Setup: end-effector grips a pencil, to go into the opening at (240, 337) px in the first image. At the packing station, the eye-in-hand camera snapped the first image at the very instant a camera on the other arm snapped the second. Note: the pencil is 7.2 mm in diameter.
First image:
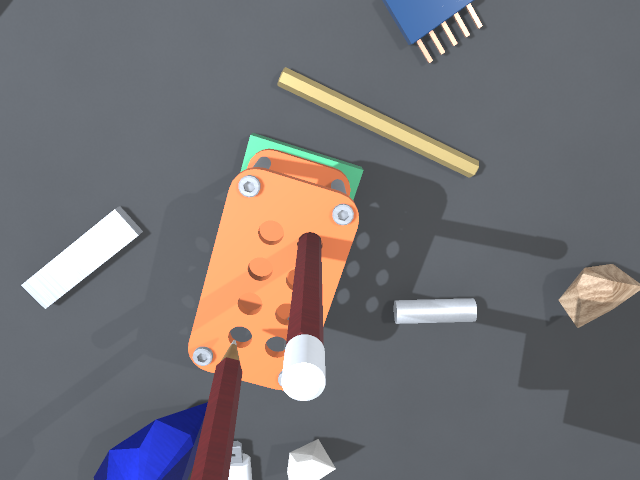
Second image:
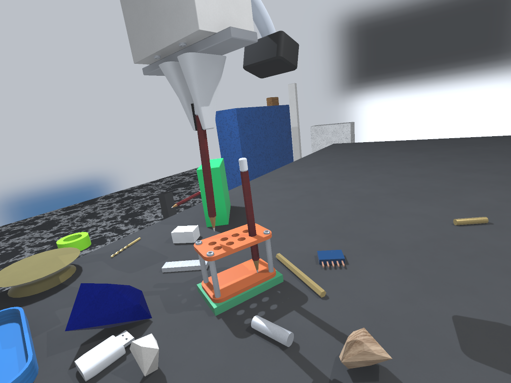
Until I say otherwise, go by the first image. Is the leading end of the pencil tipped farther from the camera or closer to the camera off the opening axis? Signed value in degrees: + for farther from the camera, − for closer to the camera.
1
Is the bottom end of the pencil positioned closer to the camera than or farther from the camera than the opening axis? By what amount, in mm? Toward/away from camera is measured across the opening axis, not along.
4.2 mm closer
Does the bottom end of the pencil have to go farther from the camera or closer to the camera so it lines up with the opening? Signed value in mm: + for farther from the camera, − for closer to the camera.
4.2
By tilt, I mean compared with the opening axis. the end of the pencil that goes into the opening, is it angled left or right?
left
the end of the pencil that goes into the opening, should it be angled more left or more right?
right
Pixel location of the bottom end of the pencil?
(234, 340)
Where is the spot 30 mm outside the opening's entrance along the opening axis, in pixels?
(223, 393)
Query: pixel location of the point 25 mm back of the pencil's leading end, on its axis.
(225, 390)
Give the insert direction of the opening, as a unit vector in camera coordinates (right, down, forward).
[0.00, -0.30, 0.95]
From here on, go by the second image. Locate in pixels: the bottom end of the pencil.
(214, 231)
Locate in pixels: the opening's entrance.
(212, 243)
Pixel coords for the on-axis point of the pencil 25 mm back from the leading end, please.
(211, 205)
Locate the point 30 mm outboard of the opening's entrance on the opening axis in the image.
(206, 212)
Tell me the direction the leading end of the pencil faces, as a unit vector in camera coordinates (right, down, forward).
[0.07, 0.95, 0.31]
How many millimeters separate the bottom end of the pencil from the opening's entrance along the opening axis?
10.4 mm
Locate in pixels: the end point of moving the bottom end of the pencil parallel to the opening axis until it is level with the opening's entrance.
(216, 241)
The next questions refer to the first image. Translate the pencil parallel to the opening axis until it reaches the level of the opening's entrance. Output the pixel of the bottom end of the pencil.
(239, 324)
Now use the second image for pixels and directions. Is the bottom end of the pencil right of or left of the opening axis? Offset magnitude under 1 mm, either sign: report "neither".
right
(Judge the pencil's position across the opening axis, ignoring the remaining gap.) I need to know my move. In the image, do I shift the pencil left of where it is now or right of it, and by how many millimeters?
Left of it, 3.6 mm
